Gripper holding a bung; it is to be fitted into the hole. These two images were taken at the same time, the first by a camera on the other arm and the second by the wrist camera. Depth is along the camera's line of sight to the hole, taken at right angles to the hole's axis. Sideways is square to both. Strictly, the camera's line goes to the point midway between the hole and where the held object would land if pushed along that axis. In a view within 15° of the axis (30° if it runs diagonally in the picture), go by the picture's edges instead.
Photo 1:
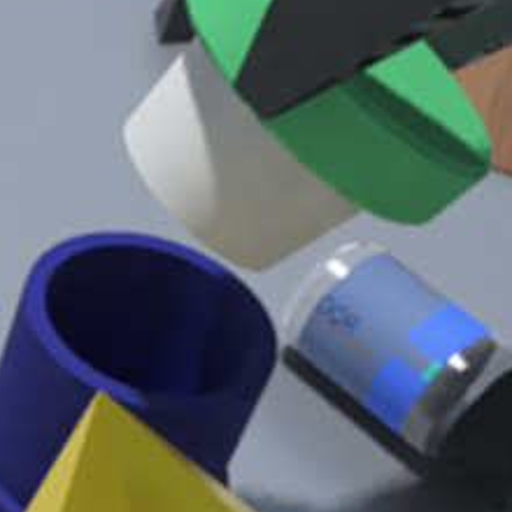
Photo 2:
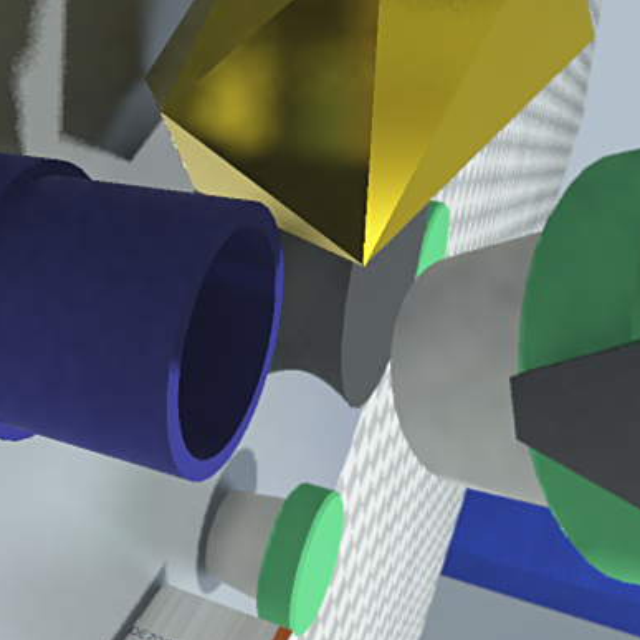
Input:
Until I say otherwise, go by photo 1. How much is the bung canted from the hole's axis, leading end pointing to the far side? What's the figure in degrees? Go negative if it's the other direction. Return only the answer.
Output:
-14

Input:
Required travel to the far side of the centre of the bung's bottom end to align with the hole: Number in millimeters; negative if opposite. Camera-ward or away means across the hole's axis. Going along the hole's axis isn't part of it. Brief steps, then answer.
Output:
Photo 1: leading end at [200, 192], hole at [150, 317]
Photo 2: leading end at [462, 370], hole at [231, 344]
Let g be the gap along the axis, d the offset away from photo 1's camera, and s the offset to the right in photo 1
s ≈ -0.1 mm
In photo 1 it looks 16.1 mm out along the axis: 0.76 g + 0.65 d = 16.1
In photo 2 it looks 24.2 mm out along the axis: 0.94 g - 0.26 d - 0.21 s = 24.2
Solving: g = 24.6 mm, d = -4.0 mm
Answer: 4.0
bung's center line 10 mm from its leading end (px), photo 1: [262, 137]
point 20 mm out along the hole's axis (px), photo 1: [197, 201]
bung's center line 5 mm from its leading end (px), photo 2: [508, 369]
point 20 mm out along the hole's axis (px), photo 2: [407, 382]
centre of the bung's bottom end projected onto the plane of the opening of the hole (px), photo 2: [244, 326]
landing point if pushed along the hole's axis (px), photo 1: [142, 336]

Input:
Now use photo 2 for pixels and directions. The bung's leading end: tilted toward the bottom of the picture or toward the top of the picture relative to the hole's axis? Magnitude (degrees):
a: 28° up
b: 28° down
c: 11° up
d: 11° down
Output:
d

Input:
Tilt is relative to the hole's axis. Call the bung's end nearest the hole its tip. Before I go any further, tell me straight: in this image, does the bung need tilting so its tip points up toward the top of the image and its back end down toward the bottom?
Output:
Yes
